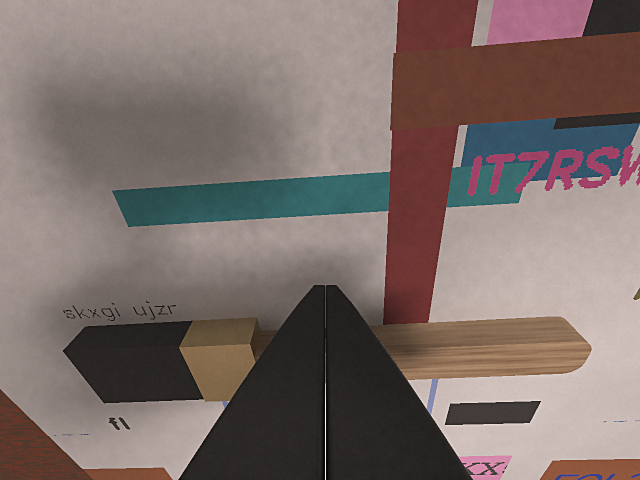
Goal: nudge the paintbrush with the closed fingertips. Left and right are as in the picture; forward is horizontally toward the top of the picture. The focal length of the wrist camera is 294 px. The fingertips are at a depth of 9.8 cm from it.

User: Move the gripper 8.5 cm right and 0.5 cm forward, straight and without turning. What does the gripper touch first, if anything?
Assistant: Nothing

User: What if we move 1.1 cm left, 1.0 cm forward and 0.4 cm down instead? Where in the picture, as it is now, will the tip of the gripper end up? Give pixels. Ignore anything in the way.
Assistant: [293, 261]

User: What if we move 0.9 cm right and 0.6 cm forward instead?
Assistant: [353, 279]

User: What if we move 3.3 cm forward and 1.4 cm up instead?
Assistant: [326, 225]
